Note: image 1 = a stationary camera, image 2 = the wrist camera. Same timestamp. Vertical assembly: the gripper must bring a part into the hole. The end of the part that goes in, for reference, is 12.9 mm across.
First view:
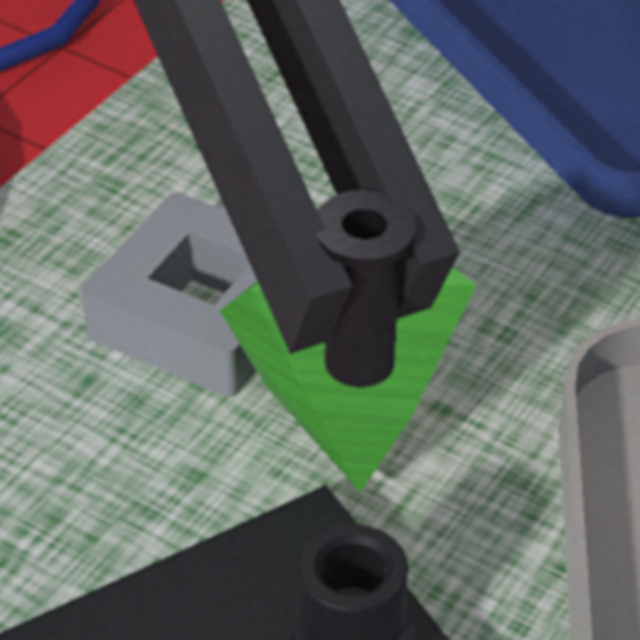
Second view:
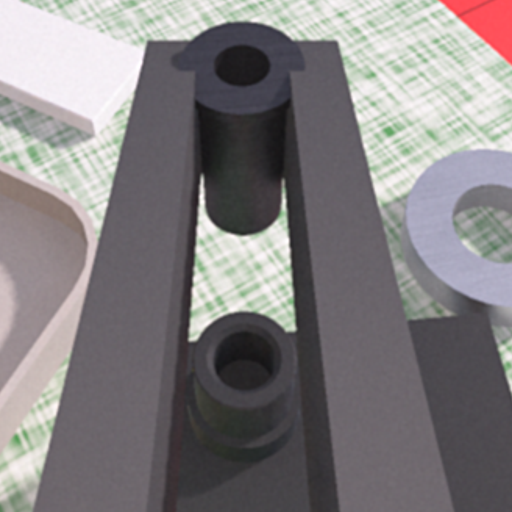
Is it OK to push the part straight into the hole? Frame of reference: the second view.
Yes. It's lined up and straight, so push it straight in.

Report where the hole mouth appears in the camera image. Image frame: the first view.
(353,565)

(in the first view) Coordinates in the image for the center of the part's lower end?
(359,362)

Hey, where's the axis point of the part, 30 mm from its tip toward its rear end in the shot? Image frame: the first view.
(363,238)

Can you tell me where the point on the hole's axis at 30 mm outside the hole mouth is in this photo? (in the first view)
(355,468)

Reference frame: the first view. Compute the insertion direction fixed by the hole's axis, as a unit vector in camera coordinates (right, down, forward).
[-0.07, 0.67, 0.74]

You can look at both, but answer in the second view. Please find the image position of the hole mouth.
(244,357)

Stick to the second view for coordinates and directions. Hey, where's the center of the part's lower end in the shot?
(243,202)

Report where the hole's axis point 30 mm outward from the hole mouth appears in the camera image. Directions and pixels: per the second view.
(244,290)

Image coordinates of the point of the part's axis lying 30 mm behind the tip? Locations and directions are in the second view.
(242,81)

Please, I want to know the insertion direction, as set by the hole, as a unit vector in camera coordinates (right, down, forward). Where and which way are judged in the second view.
[0.01, 0.64, 0.77]

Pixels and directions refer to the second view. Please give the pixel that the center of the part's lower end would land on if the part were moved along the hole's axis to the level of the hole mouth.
(243,357)

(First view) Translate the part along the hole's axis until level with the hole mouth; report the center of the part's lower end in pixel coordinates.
(354,565)

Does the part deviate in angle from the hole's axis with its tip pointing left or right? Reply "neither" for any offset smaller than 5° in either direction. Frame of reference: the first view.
neither

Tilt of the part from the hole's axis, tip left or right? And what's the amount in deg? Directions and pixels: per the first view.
0°
